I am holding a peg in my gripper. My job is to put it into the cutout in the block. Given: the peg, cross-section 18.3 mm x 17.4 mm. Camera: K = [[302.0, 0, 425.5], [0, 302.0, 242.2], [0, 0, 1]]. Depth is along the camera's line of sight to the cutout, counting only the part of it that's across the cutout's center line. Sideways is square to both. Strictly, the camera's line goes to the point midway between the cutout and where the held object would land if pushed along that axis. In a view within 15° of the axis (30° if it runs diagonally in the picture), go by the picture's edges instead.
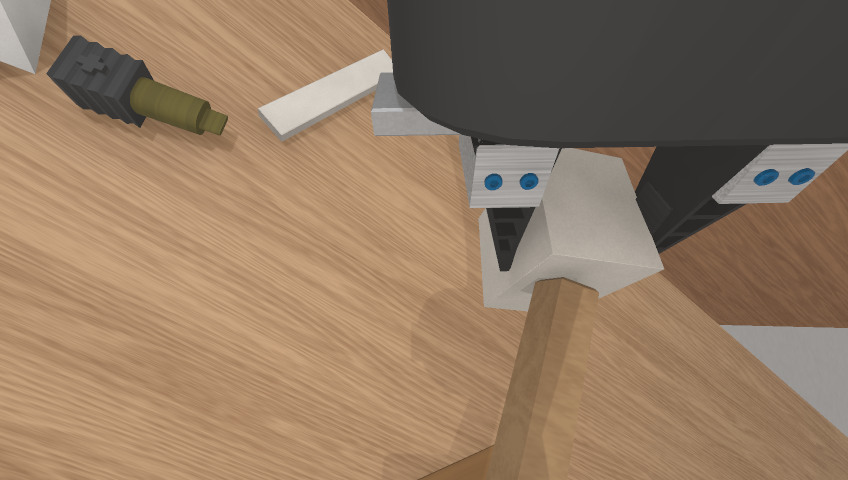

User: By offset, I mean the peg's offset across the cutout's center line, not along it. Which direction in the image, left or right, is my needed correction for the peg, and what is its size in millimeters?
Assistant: Left, 5 mm
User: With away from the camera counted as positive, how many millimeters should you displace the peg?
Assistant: 7 mm
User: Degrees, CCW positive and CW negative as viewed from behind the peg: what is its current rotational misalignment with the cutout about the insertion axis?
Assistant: -12°
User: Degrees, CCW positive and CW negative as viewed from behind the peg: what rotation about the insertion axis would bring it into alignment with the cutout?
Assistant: 12°
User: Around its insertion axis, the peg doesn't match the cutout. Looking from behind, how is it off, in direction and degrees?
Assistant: Clockwise by 12°
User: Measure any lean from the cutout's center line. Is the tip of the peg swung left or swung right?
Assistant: It's swung right.
